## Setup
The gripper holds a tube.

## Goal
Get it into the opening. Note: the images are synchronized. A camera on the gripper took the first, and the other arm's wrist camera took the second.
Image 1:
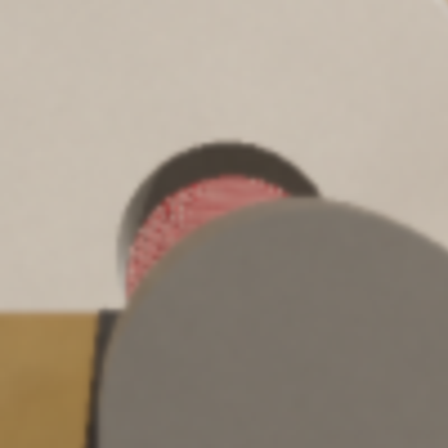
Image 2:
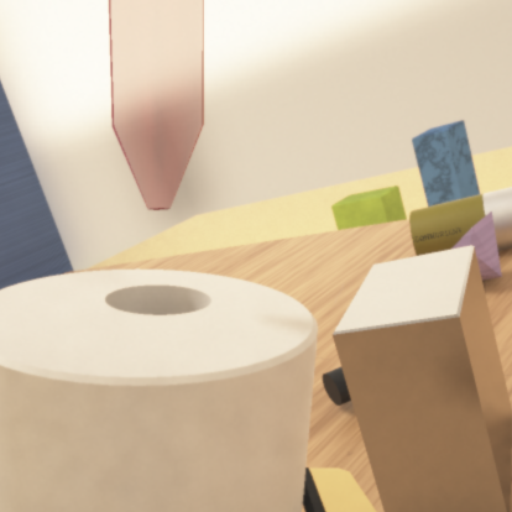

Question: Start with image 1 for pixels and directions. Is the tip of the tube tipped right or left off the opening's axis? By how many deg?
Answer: Left, 4°

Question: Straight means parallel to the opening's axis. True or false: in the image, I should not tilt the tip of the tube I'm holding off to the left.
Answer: True

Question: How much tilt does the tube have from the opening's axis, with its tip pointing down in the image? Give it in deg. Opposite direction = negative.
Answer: 0

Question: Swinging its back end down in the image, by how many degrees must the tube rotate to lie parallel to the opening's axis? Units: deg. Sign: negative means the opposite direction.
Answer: 0
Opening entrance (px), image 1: [227, 254]
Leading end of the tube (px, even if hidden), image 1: [222, 269]
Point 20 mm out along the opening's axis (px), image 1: [220, 277]
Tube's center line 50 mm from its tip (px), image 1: [269, 349]
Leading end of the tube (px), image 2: [158, 208]
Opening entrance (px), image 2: [158, 298]
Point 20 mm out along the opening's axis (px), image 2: [159, 168]
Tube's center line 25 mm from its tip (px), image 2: [156, 30]
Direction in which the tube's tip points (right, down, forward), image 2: [0.02, 0.97, 0.24]
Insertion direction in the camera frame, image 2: [0.00, 0.95, 0.30]
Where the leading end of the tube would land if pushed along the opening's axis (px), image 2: [157, 298]
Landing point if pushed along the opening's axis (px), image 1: [226, 254]

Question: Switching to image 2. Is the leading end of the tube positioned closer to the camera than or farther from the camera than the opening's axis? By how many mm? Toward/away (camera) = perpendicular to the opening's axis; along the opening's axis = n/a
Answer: 0 mm
